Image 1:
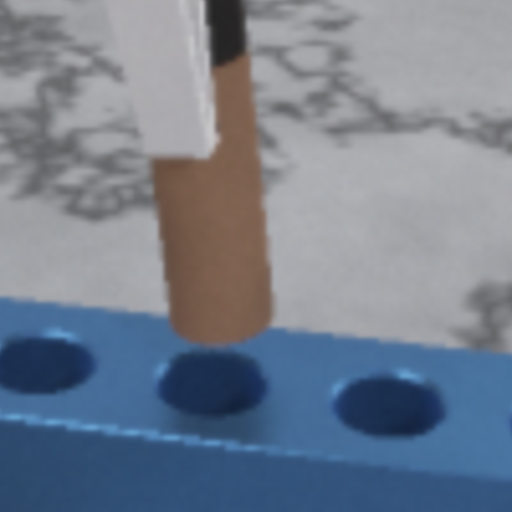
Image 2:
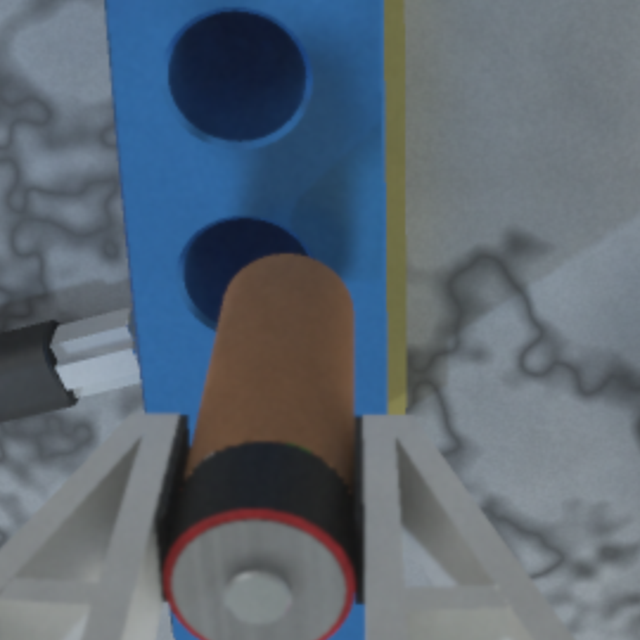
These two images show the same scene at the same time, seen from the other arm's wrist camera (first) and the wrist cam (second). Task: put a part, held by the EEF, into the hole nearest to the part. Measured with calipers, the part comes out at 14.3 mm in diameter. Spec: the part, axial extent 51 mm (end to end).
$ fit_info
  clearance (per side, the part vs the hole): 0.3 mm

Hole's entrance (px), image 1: (212, 382)
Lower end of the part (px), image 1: (222, 319)
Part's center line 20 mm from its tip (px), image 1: (208, 188)
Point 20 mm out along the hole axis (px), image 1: (213, 254)
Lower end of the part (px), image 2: (288, 312)
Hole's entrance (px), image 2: (247, 279)
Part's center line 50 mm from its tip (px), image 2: (258, 590)
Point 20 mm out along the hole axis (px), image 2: (232, 375)
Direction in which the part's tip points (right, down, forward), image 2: [0.01, -0.19, 0.98]
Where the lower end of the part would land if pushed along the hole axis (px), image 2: (290, 281)
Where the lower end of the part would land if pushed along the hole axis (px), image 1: (221, 362)

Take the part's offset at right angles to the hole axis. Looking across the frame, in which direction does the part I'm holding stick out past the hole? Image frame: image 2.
To the right.

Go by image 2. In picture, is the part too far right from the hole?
Yes

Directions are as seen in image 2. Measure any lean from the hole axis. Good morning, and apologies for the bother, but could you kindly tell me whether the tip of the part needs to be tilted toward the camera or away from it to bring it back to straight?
Toward

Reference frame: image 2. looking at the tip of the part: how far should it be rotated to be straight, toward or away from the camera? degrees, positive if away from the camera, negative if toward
-6°

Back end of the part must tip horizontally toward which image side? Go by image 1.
Right

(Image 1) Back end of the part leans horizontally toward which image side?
Left

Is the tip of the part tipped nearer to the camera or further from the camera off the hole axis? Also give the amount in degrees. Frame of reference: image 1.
Nearer, 1°
